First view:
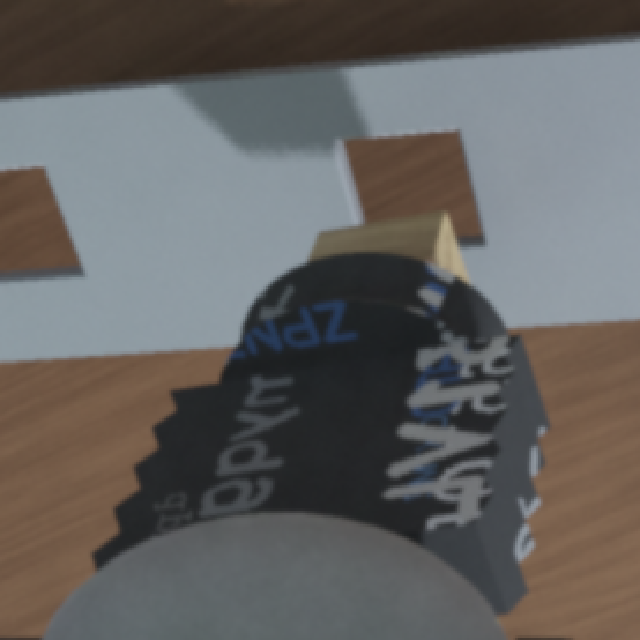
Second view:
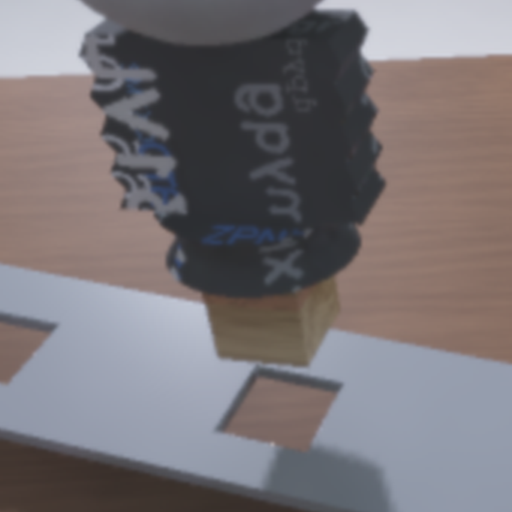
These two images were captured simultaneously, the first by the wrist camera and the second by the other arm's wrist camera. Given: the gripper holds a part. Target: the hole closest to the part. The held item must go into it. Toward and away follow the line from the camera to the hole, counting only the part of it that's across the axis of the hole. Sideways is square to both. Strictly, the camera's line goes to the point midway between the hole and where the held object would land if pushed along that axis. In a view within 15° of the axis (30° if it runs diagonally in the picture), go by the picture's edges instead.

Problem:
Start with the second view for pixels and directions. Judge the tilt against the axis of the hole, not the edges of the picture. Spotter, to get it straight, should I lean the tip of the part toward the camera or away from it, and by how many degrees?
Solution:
Away from the camera, 6°

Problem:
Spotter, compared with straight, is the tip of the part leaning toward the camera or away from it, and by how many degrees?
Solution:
Toward the camera, 6°

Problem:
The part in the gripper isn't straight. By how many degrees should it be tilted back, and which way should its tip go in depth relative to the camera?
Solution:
6°, tip away from the camera

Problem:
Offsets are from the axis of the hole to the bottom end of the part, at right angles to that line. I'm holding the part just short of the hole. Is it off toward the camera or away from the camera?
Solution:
It's off away from the camera.

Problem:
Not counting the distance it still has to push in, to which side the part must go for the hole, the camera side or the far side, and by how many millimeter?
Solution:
To the camera side, 5.7 mm.

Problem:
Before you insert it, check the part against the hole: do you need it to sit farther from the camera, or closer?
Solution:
Closer

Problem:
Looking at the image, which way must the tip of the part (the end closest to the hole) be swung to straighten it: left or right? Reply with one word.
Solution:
left

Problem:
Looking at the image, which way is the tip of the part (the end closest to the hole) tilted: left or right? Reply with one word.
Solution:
right

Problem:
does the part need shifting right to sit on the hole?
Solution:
no

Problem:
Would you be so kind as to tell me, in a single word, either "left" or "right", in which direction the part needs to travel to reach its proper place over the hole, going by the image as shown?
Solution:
left

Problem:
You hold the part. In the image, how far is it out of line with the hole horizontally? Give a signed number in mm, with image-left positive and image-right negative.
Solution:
-2.0 mm

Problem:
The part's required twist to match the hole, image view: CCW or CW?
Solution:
CW

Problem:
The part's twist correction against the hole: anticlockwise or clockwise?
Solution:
The twist correction is clockwise.
